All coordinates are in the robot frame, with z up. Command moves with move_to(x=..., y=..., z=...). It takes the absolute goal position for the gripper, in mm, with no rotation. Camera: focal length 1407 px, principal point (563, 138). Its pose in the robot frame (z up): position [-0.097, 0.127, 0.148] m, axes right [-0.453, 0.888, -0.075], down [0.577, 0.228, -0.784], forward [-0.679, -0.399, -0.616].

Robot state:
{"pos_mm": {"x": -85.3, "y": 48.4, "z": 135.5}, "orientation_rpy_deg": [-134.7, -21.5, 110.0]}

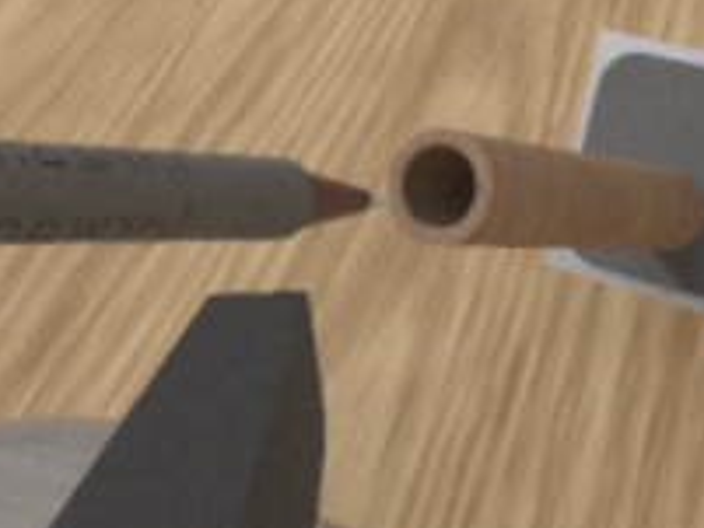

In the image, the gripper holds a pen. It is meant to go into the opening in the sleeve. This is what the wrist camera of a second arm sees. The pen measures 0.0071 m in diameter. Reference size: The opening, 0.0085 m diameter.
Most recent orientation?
[-134.7, -21.5, 110.0]
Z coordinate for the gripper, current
135.5
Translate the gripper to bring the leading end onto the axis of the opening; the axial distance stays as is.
move_to(x=-86.5, y=48.8, z=136.9)
